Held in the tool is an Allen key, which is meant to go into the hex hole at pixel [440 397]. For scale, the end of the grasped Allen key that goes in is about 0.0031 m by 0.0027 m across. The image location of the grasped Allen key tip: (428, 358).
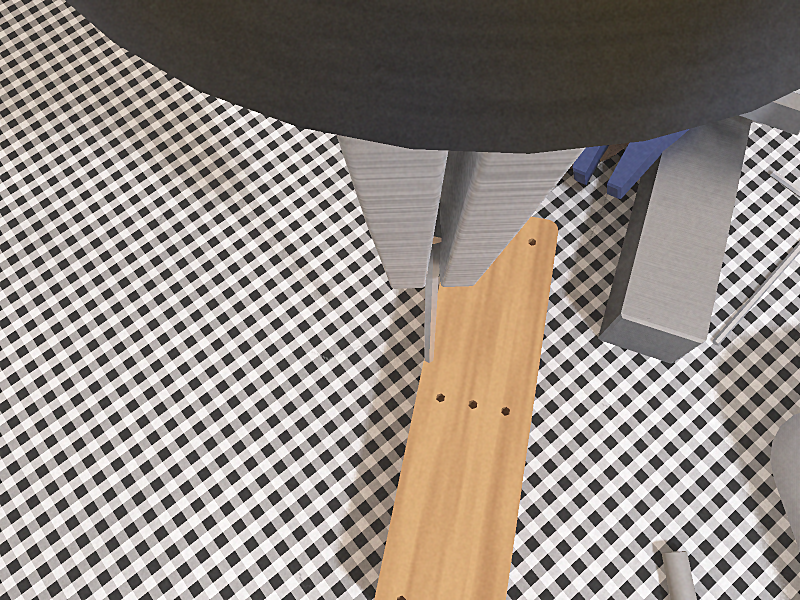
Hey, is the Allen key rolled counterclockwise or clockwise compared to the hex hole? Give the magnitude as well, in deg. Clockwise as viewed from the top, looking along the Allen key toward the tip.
Can't tell exactly from this view: somewhere between 7 deg clockwise and 21 deg counterclockwise. I'd look again from closer, or from another side.
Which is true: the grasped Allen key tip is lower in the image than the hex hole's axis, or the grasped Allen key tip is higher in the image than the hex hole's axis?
Higher
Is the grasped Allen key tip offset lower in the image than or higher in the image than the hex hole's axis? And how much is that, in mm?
Higher, 3.5 mm
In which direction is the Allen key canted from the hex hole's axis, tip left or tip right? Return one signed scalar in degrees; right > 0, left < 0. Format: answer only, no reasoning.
1
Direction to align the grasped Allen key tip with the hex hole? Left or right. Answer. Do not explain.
Right
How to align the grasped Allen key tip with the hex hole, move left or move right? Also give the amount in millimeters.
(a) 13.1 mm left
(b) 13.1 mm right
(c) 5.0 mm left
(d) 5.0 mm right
d
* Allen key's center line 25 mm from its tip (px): (429, 332)
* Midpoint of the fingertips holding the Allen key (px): (431, 263)
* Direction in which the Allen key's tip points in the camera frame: [0.03, 0.35, 0.94]
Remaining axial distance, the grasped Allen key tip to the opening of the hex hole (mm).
Unclear when looking along the axis: probably 33 to 57 mm. A look from the side would help.
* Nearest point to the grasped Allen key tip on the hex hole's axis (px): (446, 369)
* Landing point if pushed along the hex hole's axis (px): (426, 388)
